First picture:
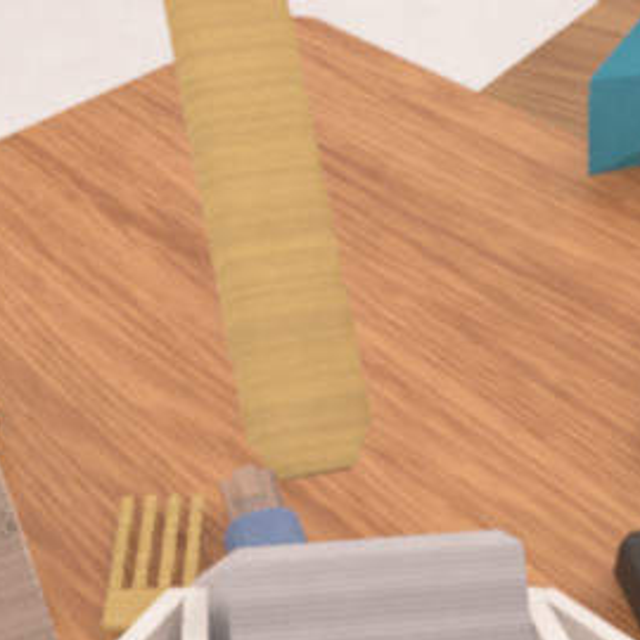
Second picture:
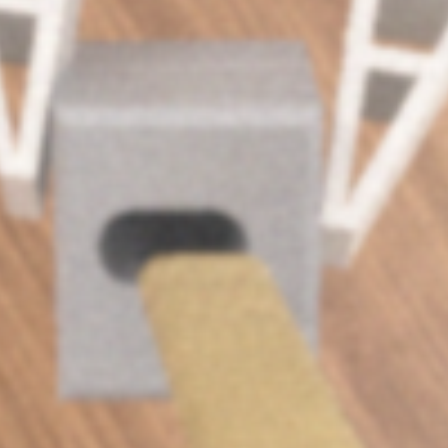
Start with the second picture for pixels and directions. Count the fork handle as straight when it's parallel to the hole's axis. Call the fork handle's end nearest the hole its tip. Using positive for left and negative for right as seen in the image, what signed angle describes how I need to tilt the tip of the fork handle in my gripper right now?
-6°

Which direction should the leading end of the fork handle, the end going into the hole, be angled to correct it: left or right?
right

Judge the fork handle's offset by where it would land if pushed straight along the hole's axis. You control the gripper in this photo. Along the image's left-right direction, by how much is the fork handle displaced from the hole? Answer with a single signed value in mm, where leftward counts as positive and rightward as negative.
-3 mm
